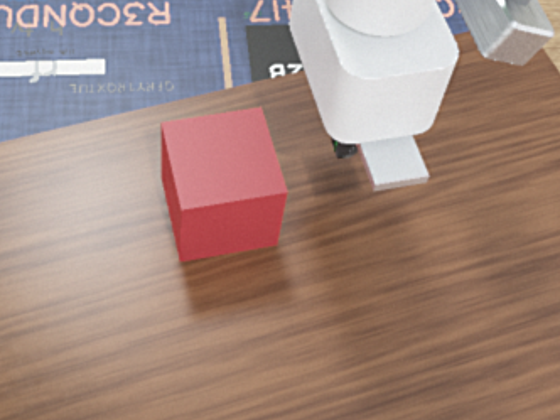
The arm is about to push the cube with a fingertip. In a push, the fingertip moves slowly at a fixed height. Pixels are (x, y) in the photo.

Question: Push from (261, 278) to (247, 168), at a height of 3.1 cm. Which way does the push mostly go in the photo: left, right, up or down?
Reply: up

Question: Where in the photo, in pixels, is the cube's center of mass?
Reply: (220, 184)

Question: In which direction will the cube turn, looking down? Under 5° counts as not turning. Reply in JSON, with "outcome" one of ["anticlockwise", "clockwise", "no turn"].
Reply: {"outcome": "anticlockwise"}
